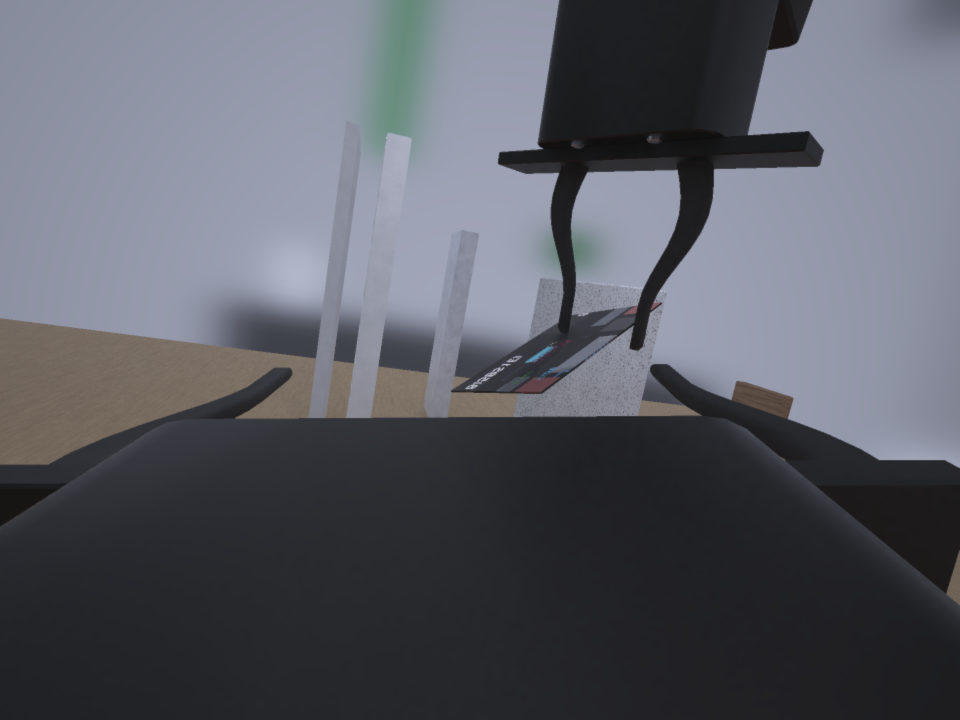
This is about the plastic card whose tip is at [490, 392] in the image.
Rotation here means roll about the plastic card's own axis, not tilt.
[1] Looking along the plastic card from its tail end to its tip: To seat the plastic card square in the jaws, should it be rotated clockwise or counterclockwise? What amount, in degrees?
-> Counterclockwise, 18 deg

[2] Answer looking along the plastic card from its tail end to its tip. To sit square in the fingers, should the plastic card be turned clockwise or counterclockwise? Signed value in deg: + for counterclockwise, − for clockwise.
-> +18

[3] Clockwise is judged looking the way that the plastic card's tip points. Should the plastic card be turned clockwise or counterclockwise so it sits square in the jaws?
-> Counterclockwise

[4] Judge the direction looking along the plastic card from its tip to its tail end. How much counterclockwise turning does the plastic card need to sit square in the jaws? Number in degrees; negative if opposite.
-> -18
